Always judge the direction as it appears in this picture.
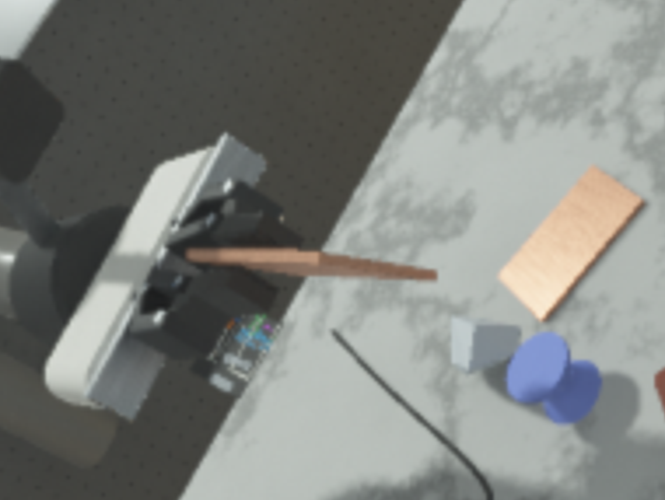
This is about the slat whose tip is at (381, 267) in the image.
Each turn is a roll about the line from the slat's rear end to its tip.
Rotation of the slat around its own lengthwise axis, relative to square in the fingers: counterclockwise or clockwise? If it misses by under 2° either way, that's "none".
counterclockwise
